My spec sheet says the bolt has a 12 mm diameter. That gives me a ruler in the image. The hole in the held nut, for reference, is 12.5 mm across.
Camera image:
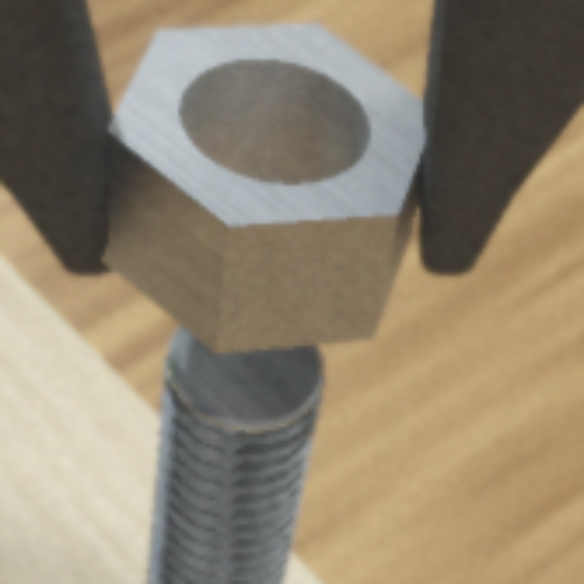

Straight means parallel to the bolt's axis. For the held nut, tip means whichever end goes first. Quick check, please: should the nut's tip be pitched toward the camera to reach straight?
No
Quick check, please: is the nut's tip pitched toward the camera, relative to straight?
Yes
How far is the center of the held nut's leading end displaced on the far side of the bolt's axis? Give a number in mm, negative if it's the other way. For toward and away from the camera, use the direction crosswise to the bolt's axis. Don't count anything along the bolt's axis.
2.0
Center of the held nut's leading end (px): (258, 252)
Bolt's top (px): (246, 360)
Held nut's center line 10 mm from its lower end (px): (275, 123)
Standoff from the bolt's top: 8.4 mm
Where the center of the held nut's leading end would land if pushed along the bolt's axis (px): (246, 337)
